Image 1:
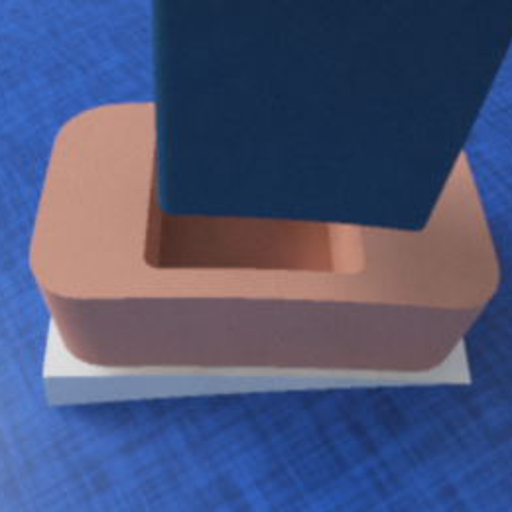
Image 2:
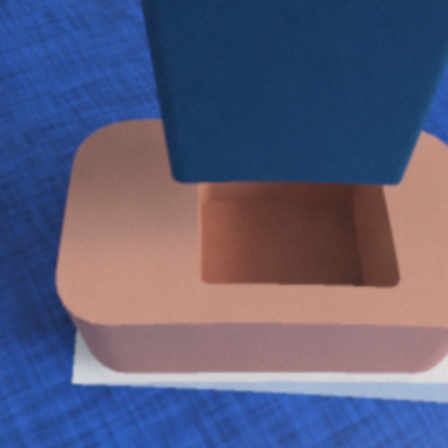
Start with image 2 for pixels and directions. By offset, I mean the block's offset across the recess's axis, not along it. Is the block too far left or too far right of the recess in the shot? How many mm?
Left, 5.3 mm
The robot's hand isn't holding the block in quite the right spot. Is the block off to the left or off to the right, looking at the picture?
It's off to the left.
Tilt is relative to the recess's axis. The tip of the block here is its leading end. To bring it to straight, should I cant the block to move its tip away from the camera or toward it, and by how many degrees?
Tip toward the camera, 2°
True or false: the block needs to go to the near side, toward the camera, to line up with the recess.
True
